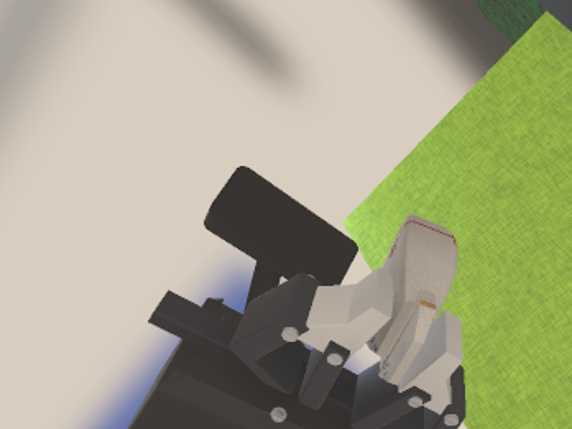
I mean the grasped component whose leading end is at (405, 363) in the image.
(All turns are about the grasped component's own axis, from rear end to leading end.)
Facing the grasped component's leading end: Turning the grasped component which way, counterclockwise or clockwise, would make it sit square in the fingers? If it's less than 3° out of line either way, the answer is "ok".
Clockwise
